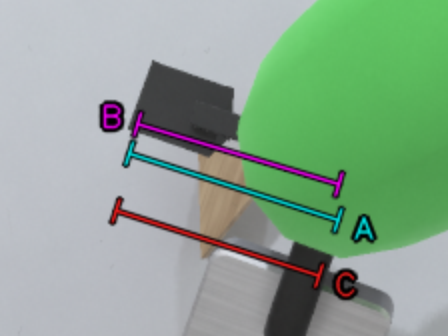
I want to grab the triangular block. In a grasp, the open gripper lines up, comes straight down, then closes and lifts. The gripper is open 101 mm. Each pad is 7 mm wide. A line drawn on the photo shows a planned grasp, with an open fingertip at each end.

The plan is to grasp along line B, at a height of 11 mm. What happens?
It's held firmly, and lifts cleanly.
